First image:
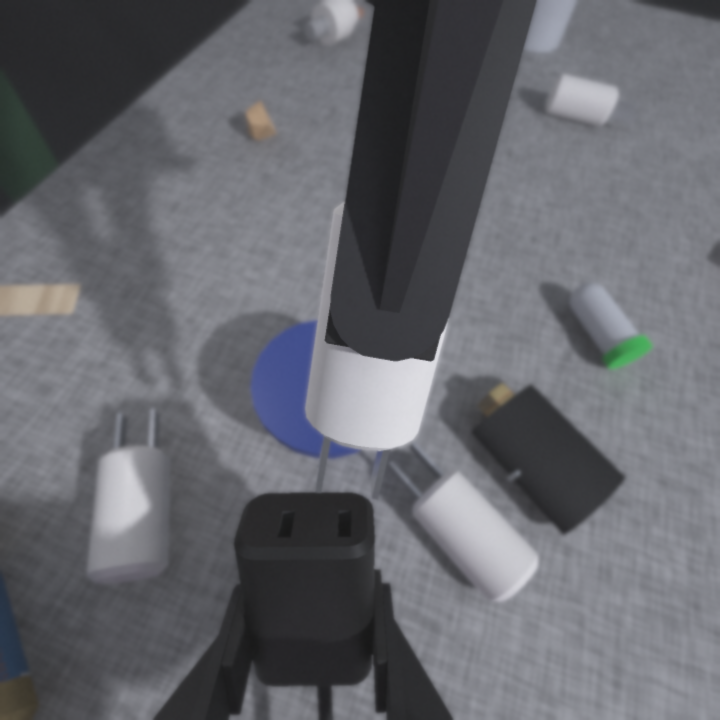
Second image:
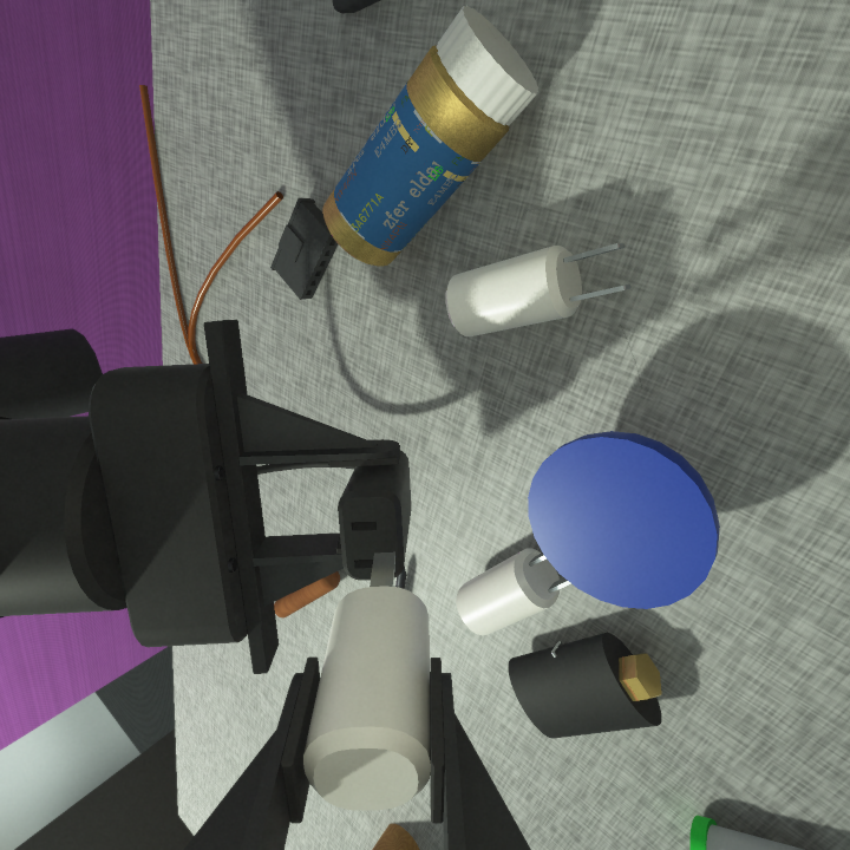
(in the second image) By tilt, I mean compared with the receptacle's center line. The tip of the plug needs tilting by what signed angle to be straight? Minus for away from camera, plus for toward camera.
-9°
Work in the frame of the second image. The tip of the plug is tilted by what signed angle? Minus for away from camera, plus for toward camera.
+9°
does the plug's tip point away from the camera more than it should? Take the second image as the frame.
no
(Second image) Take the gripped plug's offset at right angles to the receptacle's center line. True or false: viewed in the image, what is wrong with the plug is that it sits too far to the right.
True
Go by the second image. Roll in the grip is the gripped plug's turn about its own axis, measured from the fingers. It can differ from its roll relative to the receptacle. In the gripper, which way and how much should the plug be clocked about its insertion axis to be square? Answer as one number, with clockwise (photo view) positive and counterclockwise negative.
4°
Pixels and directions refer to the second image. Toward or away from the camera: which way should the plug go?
Toward the camera
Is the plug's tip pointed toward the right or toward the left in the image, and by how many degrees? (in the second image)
Toward the left, 4°
